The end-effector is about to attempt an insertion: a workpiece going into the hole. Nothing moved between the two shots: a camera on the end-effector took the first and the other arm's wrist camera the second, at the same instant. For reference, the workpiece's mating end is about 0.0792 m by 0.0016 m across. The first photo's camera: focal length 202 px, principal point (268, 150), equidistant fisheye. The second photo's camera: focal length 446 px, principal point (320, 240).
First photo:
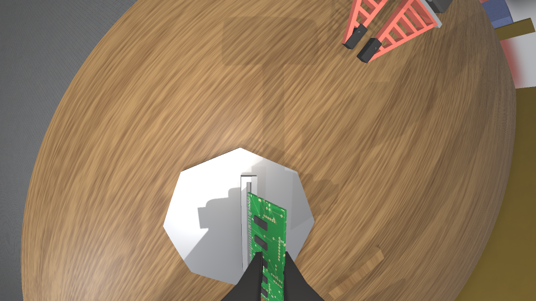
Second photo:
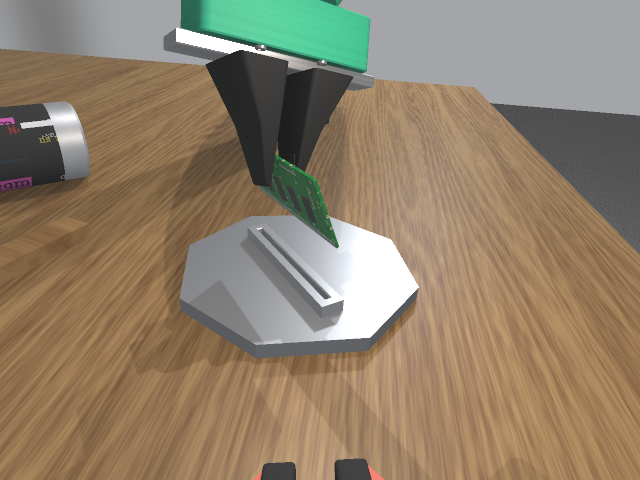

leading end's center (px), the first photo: (249, 244)
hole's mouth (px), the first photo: (249, 228)
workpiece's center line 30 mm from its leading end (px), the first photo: (274, 264)
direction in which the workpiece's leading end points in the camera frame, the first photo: [-0.55, -0.06, 0.83]
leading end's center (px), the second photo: (295, 215)
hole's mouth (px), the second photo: (289, 259)
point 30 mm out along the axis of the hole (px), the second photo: (291, 211)
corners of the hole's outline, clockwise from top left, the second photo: (258, 229), (262, 228), (329, 296), (324, 298)
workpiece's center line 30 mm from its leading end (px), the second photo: (277, 169)
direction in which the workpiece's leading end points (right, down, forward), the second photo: [0.27, 0.73, 0.63]
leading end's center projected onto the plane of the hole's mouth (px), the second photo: (294, 258)
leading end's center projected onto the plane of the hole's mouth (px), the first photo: (246, 228)
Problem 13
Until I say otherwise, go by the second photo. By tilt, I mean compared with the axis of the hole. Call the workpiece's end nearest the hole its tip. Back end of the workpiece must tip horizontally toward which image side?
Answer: Right
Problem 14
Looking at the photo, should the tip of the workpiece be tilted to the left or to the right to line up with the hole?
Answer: To the left.
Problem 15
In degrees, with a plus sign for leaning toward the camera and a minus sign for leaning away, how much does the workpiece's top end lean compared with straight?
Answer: +10°
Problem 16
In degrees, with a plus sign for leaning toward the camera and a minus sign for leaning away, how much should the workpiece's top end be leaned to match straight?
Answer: -10°
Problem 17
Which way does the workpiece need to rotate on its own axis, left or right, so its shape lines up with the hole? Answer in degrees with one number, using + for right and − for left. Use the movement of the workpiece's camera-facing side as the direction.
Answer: -2
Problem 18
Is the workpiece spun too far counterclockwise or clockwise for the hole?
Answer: Counterclockwise
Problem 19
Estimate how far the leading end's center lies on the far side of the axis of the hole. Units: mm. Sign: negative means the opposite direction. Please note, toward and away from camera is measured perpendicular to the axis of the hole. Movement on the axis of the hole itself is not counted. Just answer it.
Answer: 1.0
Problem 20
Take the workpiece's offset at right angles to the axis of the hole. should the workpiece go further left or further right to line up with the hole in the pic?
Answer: further left
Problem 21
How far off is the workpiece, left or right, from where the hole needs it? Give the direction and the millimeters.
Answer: 2.5 mm right
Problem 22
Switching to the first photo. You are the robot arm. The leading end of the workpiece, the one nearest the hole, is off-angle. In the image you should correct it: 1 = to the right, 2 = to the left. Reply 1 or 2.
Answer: 1
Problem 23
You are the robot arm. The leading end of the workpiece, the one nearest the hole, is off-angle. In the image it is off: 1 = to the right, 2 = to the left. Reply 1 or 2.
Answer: 2
